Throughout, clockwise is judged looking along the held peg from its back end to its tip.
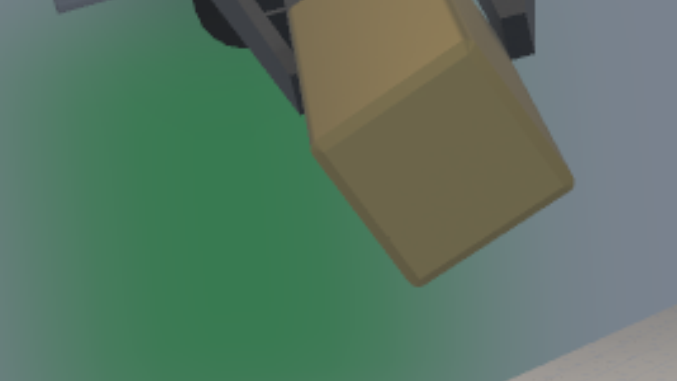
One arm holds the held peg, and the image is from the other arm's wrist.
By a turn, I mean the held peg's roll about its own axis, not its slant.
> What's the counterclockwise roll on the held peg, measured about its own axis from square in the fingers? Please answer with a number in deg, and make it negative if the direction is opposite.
-21.2
